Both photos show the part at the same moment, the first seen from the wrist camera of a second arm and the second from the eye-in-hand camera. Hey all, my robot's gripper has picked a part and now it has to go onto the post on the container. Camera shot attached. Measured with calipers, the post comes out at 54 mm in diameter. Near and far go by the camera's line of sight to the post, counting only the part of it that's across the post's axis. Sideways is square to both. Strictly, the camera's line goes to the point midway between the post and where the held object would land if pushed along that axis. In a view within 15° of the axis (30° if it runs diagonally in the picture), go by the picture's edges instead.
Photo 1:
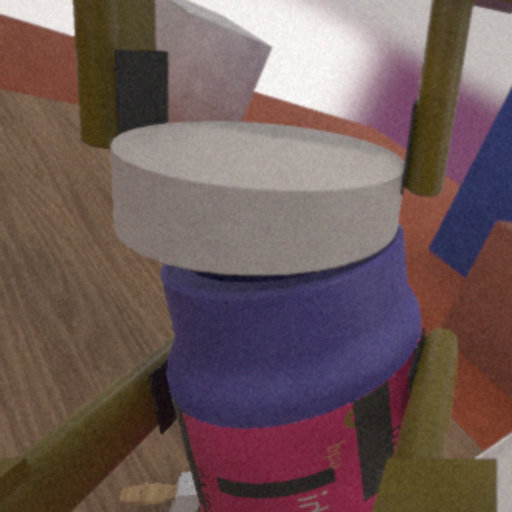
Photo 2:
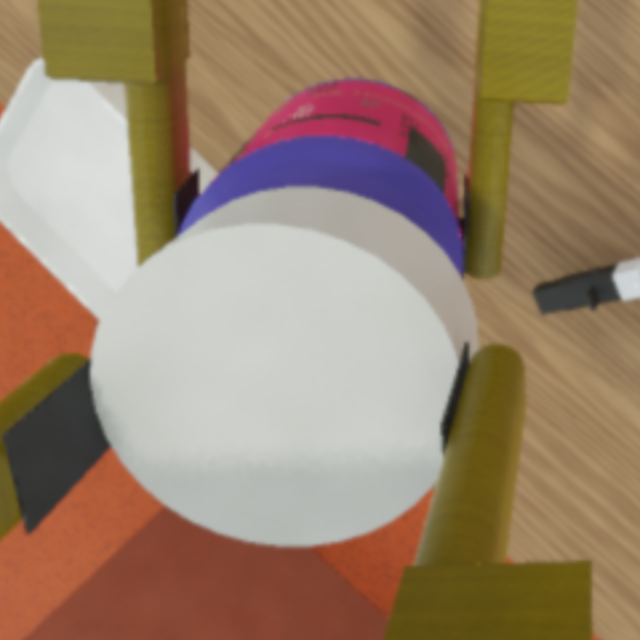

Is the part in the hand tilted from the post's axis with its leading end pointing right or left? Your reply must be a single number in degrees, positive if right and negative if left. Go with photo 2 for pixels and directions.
10

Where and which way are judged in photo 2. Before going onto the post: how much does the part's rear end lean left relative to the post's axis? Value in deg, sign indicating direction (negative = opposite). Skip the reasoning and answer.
10

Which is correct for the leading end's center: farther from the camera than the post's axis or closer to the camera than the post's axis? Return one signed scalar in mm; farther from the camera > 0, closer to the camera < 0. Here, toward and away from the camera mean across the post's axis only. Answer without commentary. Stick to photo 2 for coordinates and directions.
-2.3

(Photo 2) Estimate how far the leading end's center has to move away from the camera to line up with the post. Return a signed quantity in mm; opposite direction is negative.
2.3
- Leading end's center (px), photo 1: (274, 216)
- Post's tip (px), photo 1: (293, 238)
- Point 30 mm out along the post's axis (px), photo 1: (276, 118)
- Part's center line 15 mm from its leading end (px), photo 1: (278, 156)
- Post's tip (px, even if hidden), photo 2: (304, 327)
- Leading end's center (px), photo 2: (317, 338)
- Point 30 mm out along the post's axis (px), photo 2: (270, 430)
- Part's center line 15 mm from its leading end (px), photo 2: (283, 388)
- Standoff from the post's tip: 6.4 mm
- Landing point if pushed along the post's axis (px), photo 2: (322, 320)
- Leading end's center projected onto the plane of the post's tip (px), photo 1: (278, 241)
